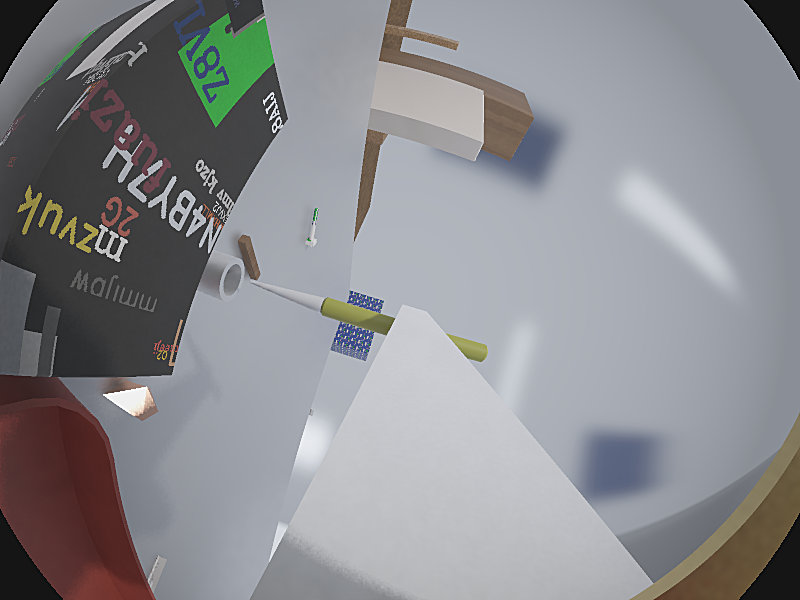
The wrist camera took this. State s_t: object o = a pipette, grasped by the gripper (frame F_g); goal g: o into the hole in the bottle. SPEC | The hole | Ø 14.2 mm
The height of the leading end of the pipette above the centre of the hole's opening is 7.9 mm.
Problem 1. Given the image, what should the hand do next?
It's lined up and straight, so push it straight in.
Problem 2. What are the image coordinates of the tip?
(250, 281)
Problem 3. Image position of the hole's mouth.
(232, 280)
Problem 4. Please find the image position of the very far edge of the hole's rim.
(239, 282)
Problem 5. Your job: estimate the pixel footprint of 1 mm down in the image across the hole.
2.3
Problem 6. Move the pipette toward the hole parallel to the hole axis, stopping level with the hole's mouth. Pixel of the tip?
(235, 276)
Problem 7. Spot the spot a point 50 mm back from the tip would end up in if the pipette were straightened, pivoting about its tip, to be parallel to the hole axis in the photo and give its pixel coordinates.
(360, 317)
